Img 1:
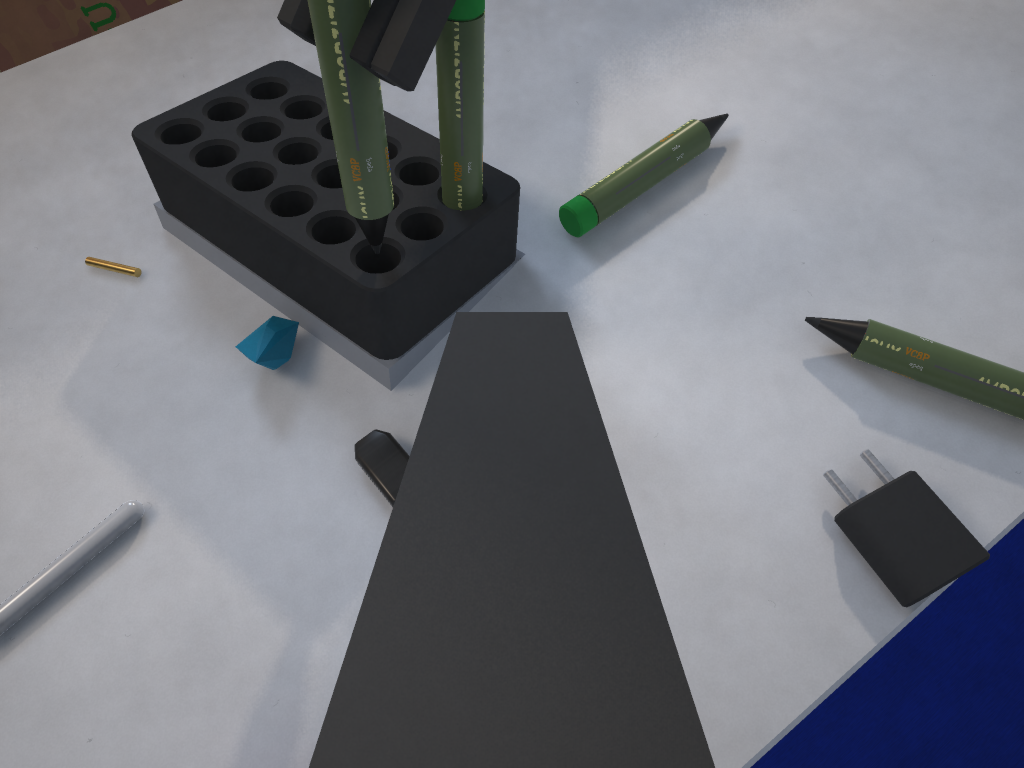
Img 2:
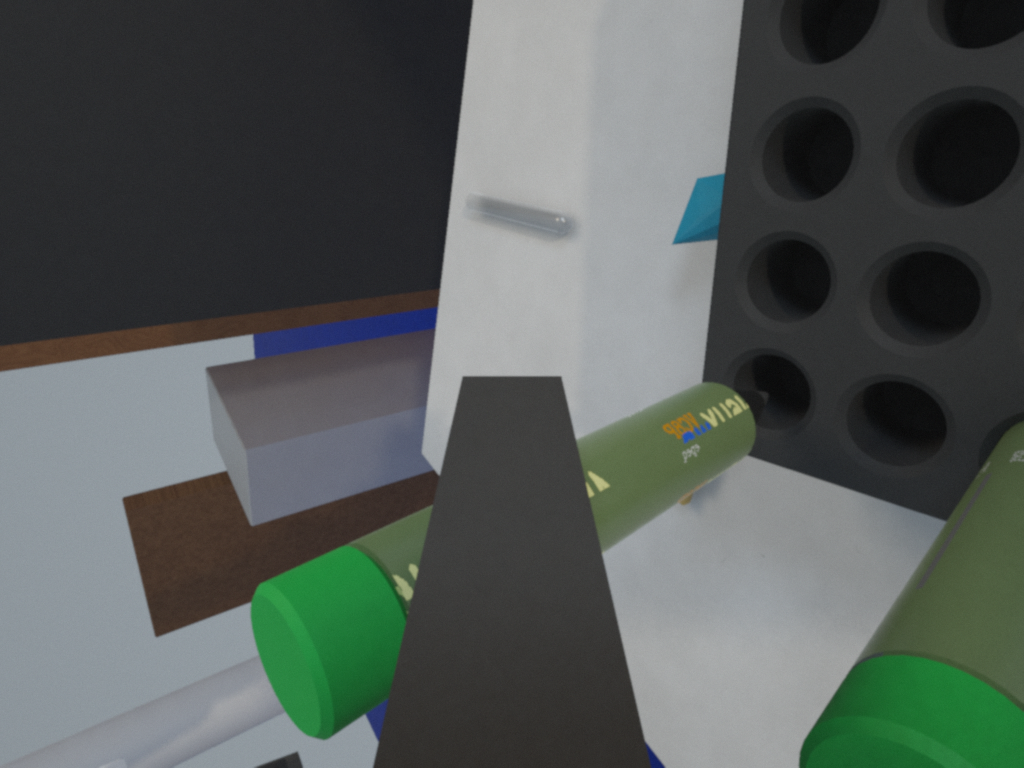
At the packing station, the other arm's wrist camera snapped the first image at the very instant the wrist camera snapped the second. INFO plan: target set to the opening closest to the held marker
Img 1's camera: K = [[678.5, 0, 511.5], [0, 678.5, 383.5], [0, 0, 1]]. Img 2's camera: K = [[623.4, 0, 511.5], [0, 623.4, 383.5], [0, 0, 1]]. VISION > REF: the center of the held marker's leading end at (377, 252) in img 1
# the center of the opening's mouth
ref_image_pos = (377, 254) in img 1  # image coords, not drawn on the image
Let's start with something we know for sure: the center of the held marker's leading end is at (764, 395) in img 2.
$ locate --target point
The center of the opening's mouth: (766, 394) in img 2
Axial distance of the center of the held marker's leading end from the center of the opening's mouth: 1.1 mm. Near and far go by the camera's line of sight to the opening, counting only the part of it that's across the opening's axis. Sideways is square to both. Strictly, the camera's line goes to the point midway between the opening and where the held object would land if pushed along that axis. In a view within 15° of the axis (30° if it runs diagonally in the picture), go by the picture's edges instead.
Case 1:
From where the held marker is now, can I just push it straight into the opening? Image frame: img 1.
Yes. It's lined up and straight, so push it straight in.
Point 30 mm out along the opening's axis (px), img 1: (369, 196)
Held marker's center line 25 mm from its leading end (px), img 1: (370, 204)
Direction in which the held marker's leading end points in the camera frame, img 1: [-0.04, 0.61, 0.79]
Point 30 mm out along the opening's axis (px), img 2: (704, 429)
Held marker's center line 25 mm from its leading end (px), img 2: (713, 424)
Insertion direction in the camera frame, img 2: [0.71, -0.24, 0.66]
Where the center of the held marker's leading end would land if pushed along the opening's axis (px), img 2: (766, 394)
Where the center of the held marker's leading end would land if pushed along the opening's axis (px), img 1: (377, 254)
